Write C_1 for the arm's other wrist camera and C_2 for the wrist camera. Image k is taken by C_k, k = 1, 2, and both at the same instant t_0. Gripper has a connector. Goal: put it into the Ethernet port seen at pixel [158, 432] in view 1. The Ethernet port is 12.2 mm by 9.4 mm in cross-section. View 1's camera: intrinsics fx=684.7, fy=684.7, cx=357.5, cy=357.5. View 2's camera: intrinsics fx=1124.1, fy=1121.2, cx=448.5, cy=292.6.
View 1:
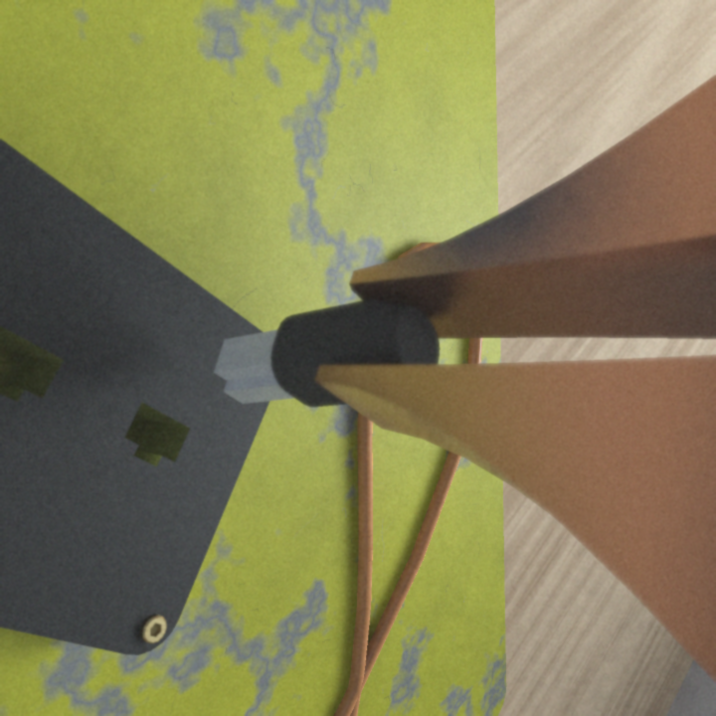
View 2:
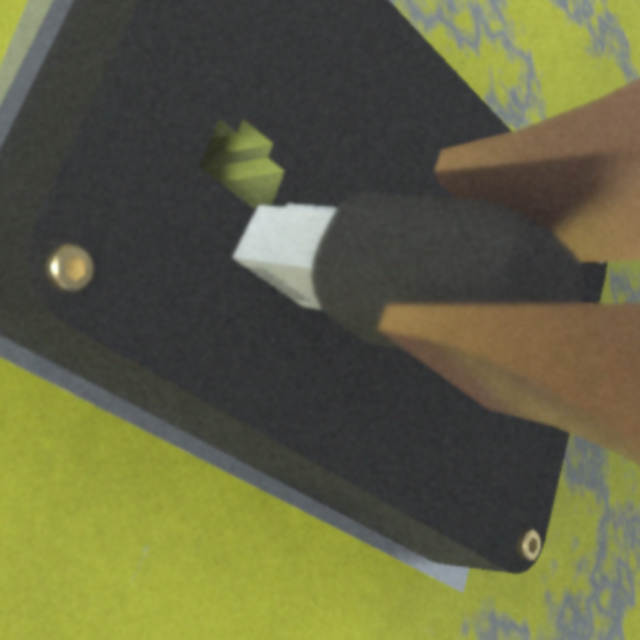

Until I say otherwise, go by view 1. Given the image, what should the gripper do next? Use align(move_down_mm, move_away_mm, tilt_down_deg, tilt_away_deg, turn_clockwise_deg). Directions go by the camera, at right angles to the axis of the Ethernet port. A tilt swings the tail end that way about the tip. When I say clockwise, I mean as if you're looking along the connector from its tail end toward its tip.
align(13.5, -5.5, 9, -4, 0)
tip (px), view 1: (240, 370)
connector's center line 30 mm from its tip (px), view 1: (374, 351)
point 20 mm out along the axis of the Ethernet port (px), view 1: (224, 446)
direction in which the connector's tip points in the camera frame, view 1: [-0.80, 0.11, 0.59]
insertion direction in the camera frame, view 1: [-0.75, -0.04, 0.66]
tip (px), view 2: (280, 256)
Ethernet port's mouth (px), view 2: (243, 169)
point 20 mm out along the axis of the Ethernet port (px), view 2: (358, 149)
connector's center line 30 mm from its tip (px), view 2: (475, 282)
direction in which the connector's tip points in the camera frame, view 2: [-0.72, -0.10, 0.68]
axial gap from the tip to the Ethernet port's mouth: 14.3 mm
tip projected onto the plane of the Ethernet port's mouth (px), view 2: (198, 264)
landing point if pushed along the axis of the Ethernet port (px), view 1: (194, 366)
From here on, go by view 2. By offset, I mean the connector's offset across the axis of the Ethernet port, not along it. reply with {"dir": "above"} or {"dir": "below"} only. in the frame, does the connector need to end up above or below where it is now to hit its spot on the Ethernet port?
{"dir": "above"}
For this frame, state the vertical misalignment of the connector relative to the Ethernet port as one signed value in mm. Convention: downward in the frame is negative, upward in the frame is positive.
-11.0 mm
